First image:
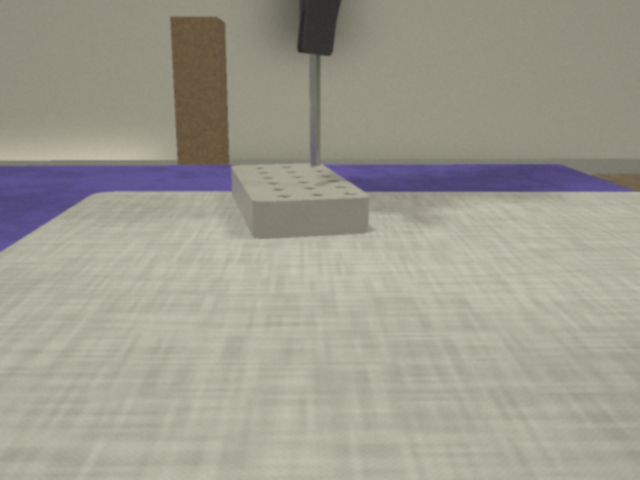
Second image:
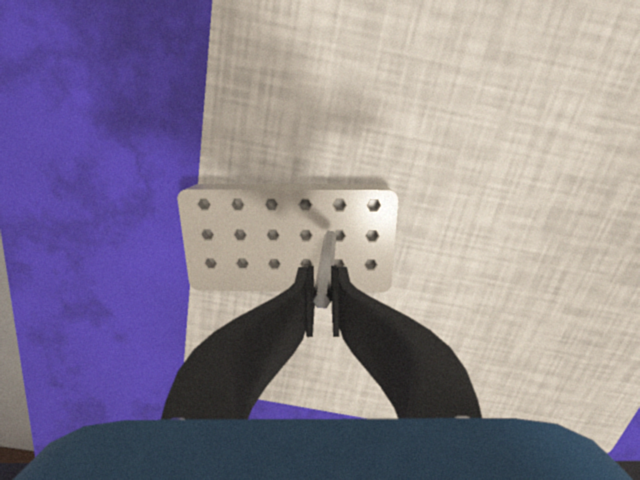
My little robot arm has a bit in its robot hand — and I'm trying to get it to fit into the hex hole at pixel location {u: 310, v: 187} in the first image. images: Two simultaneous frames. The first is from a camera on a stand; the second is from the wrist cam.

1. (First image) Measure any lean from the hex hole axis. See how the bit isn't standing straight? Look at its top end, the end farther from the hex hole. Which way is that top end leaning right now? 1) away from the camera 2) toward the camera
1
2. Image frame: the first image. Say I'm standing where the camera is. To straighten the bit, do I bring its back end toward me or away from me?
Toward
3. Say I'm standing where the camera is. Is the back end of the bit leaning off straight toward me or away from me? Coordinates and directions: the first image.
Away
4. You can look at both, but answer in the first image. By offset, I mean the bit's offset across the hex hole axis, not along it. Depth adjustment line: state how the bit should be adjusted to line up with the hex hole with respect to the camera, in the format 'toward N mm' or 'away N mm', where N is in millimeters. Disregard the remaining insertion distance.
toward 6.2 mm
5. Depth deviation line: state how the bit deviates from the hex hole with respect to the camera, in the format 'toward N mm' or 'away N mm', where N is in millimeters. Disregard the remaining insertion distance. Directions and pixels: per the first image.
away 6.2 mm
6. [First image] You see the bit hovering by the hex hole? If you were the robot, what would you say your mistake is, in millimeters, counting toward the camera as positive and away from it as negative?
-6.2 mm
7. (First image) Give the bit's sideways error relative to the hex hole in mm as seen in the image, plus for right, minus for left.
+3.0 mm
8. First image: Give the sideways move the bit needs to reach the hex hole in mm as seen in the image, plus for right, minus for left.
-3.0 mm
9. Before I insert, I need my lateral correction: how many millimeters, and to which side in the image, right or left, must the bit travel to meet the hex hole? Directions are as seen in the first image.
3.0 mm, left
